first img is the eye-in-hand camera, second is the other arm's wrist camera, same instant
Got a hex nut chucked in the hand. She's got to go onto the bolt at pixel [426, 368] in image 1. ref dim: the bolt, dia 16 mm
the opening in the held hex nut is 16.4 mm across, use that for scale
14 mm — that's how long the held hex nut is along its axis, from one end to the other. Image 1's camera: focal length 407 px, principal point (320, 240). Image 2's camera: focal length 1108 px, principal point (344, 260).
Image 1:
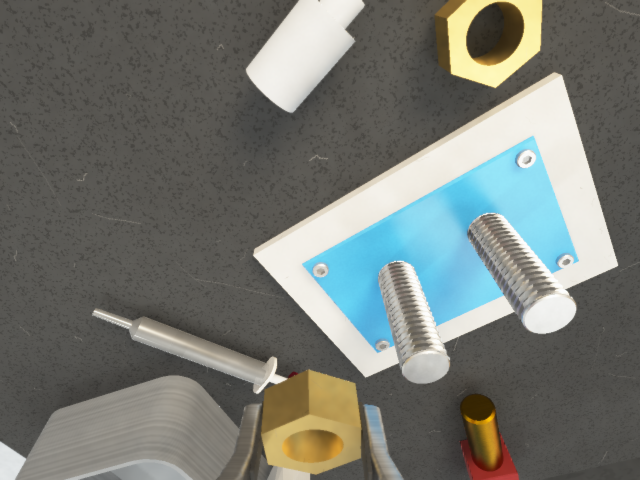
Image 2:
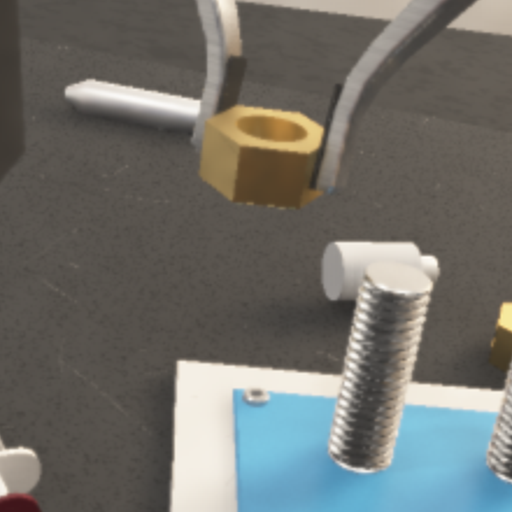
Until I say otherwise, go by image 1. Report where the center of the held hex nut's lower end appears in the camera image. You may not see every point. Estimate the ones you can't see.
(311, 401)
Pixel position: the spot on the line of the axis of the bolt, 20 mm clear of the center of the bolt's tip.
(444, 427)
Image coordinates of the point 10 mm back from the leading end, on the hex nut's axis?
(312, 433)
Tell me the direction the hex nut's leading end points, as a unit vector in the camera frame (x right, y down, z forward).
[-0.04, -0.56, 0.82]
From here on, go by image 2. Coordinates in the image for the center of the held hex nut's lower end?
(263, 184)
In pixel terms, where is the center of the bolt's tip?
(398, 276)
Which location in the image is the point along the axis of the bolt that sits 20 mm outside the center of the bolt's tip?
(416, 193)
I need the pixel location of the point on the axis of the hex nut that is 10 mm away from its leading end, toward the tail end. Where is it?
(269, 143)
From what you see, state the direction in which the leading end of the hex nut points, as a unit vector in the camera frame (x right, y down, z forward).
[-0.17, 0.89, 0.43]
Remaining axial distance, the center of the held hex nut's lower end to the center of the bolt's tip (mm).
10.1 mm
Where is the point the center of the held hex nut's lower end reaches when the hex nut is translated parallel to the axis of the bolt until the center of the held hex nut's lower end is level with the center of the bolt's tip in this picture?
(257, 224)
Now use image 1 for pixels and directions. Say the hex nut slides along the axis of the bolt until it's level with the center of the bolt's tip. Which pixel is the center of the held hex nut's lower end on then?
(310, 372)
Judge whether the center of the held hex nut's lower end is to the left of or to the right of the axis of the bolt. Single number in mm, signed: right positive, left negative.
-36.0
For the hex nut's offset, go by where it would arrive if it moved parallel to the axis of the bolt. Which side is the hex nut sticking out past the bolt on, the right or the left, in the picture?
left
